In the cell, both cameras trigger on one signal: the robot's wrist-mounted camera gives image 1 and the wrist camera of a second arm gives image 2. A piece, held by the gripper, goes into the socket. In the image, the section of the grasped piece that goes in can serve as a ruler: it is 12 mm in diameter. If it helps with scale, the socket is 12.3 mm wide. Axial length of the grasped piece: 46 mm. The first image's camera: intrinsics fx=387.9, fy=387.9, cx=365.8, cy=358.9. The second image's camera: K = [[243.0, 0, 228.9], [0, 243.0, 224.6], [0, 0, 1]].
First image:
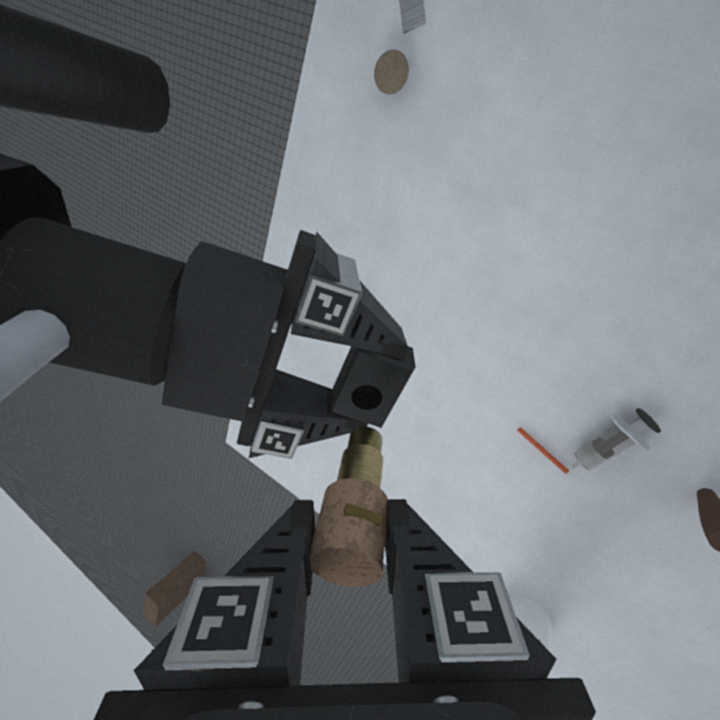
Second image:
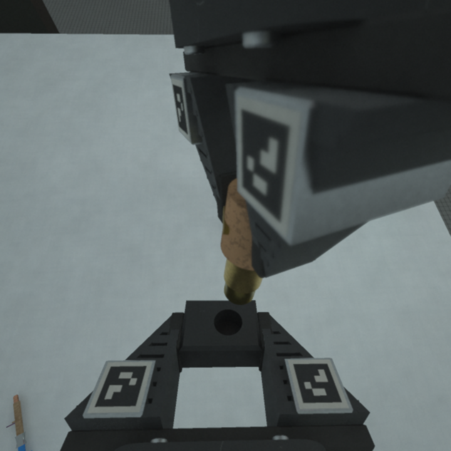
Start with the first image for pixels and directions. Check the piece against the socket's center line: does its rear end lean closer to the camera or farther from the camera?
Farther
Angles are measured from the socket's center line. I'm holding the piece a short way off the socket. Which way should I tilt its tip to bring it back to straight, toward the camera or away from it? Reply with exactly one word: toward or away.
away
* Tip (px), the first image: (366, 437)
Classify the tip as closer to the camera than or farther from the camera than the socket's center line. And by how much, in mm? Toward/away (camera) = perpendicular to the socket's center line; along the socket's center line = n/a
Farther, 4.3 mm
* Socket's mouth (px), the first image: (366, 397)
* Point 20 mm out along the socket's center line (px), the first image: (365, 432)
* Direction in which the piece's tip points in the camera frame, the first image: [0.12, -0.58, 0.81]
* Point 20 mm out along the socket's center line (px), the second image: (229, 292)
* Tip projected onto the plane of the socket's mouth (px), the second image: (236, 317)
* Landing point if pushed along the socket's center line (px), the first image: (367, 406)
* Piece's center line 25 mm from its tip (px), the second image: (250, 247)
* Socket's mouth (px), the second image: (228, 321)
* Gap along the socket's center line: 17.8 mm
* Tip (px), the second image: (238, 292)
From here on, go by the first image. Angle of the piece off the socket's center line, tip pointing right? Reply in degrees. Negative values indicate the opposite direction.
5
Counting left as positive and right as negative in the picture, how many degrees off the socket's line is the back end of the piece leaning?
5°
